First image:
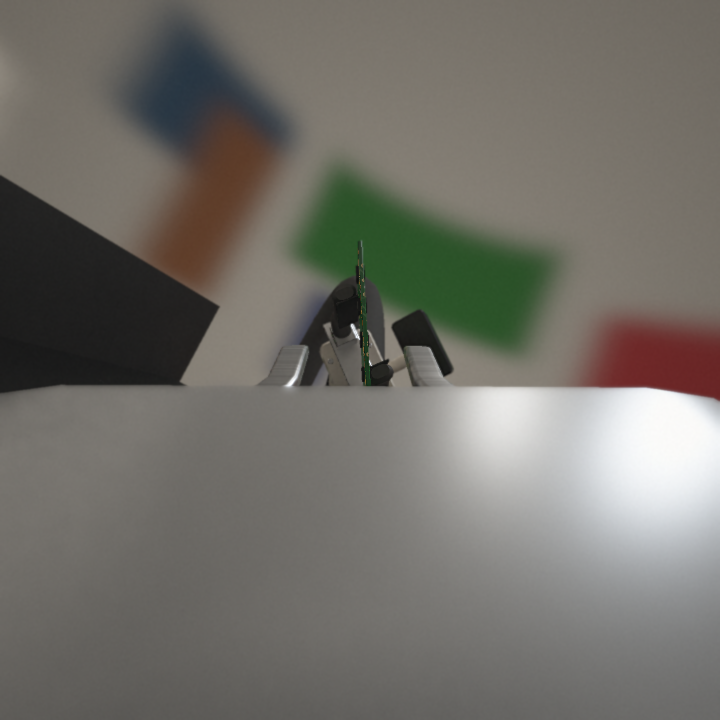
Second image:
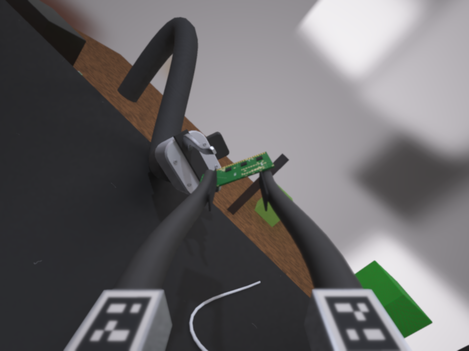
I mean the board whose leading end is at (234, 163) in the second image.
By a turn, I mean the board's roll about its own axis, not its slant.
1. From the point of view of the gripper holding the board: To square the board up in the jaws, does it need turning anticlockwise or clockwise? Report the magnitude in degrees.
Clockwise, 21°

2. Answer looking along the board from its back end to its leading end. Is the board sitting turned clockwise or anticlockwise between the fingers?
Anticlockwise
